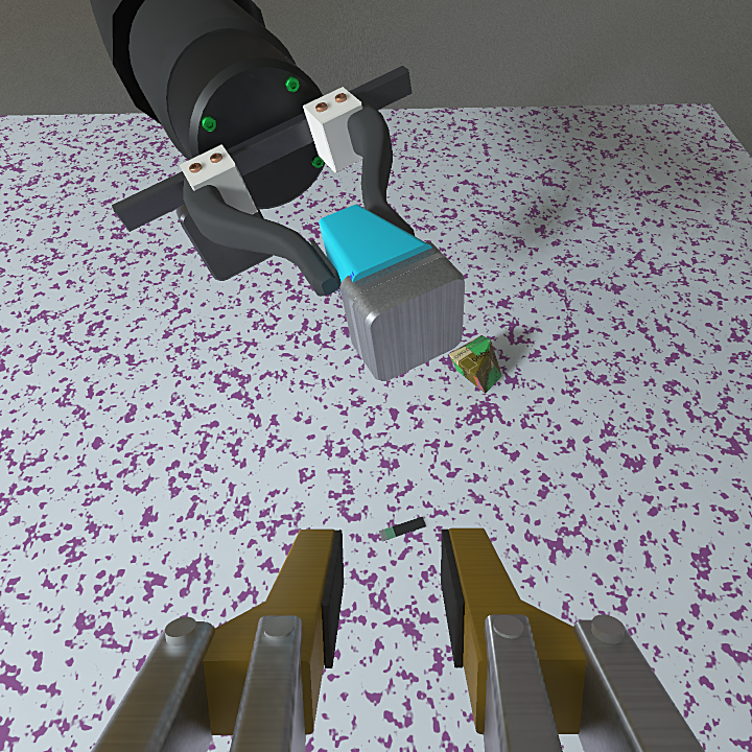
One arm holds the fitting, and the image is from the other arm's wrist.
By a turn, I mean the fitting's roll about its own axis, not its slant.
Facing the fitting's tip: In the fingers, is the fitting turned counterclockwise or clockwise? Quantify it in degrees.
5.8° clockwise
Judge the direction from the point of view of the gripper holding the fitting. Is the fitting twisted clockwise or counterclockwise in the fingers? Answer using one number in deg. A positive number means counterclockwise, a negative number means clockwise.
5.8
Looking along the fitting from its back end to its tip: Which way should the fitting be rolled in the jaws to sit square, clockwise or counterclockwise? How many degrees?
5.8° clockwise
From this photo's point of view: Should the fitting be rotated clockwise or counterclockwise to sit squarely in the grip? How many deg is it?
5.8° counterclockwise
